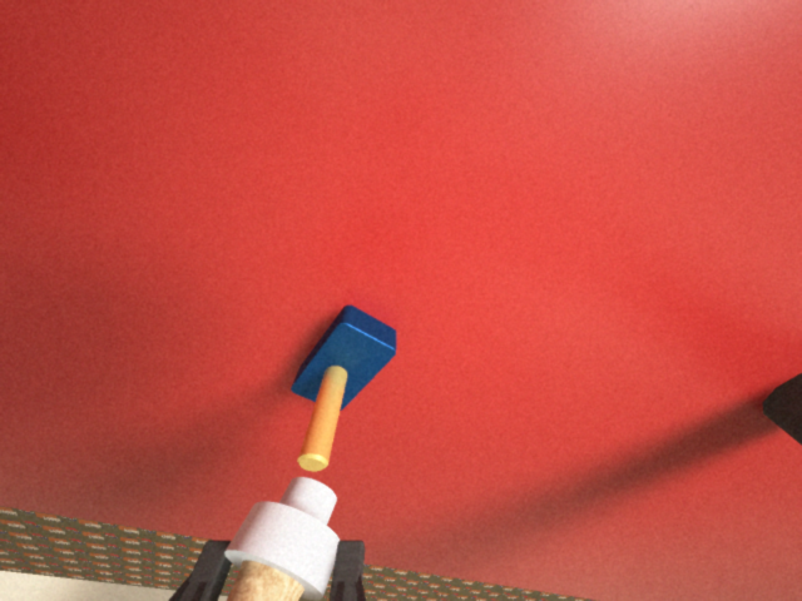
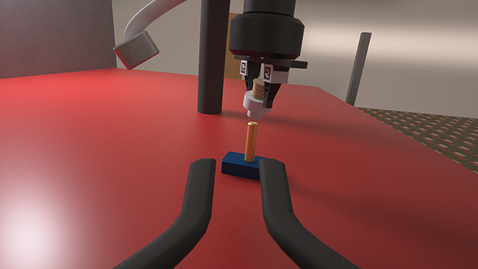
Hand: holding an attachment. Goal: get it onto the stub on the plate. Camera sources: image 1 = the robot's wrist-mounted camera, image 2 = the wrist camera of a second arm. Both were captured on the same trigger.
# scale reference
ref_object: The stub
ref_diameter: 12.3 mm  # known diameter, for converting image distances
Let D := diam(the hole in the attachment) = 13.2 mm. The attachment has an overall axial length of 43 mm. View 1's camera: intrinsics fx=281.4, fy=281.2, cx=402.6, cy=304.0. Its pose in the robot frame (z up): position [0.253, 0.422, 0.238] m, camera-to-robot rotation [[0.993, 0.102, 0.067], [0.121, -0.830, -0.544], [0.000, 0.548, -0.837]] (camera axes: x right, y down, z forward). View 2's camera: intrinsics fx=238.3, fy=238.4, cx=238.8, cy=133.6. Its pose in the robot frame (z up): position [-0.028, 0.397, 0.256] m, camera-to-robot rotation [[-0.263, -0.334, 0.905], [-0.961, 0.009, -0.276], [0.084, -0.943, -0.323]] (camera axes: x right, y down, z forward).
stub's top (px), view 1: [312, 464]
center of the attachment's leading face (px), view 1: [313, 490]
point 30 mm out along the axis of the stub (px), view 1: [286, 562]
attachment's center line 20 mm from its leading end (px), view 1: [283, 555]
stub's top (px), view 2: [253, 122]
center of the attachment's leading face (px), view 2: [255, 115]
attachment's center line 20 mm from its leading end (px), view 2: [258, 100]
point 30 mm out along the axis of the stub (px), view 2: [256, 98]
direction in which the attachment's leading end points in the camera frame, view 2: [-0.16, 0.83, 0.53]
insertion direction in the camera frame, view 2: [-0.08, 0.94, 0.32]
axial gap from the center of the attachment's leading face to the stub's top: 8 mm
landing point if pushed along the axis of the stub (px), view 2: [254, 122]
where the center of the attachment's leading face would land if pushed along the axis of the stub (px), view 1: [319, 468]

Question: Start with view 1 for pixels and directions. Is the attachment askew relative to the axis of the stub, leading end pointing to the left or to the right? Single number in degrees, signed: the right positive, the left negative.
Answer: 14

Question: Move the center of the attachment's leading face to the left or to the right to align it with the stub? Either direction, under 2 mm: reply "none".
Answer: left

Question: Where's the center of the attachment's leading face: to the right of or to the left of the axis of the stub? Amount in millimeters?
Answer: 3 mm right

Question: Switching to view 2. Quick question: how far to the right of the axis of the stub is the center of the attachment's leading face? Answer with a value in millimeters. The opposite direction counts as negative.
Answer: 1
